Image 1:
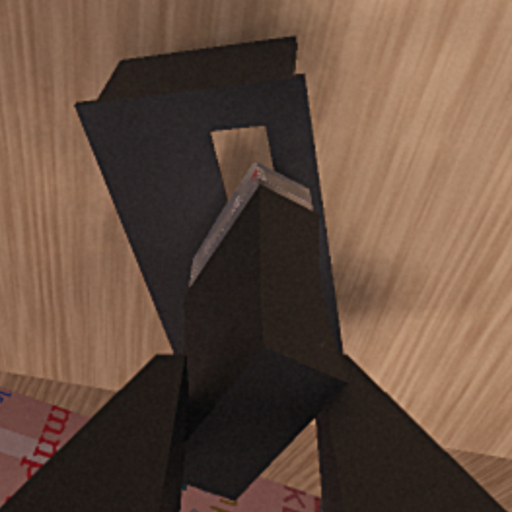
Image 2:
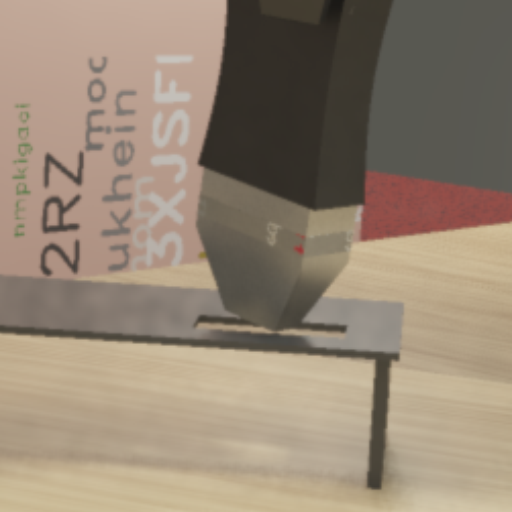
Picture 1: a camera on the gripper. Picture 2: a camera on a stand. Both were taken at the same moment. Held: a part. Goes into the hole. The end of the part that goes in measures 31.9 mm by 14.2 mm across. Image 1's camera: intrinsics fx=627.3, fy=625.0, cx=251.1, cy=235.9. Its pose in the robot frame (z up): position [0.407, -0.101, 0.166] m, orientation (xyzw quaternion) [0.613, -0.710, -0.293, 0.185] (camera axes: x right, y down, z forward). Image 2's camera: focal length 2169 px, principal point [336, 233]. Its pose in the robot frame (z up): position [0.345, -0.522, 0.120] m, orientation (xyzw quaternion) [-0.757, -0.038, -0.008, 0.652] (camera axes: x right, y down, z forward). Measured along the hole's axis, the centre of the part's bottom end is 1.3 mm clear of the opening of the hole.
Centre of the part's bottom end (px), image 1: [249, 191]
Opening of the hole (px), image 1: [248, 181]
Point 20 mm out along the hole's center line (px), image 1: [240, 228]
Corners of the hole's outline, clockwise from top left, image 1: [208, 132], [265, 125], [284, 225], [234, 229]
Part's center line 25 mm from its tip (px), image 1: [248, 244]
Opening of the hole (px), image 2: [270, 326]
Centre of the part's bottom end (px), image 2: [260, 319]
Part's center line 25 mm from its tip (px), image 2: [276, 207]
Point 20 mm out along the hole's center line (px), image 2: [276, 233]
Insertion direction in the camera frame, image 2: [-0.06, 0.99, 0.15]
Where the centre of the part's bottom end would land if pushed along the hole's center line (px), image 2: [259, 325]
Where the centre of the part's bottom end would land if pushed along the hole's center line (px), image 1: [249, 188]

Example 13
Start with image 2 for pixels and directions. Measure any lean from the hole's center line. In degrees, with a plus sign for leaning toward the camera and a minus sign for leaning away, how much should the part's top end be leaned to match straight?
-7°

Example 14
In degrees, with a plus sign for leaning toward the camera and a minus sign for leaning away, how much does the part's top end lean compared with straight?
+7°

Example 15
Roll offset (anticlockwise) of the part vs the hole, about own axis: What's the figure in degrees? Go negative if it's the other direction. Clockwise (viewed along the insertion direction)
-40

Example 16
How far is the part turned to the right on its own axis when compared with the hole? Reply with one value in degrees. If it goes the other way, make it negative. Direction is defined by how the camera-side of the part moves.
-40

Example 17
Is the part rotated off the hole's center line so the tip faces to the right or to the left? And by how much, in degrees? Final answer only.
5 degrees left

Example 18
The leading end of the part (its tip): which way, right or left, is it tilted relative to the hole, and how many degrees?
Left, 5°

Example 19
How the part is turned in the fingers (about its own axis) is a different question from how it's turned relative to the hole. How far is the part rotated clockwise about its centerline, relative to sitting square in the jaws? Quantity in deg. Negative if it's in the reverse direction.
30

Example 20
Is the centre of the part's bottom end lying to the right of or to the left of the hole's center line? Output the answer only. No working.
Left

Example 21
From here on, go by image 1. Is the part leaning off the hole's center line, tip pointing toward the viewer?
No

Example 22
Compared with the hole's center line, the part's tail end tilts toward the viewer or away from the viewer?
Toward

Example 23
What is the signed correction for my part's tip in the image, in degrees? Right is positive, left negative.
4°

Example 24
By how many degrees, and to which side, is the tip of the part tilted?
4° to the left
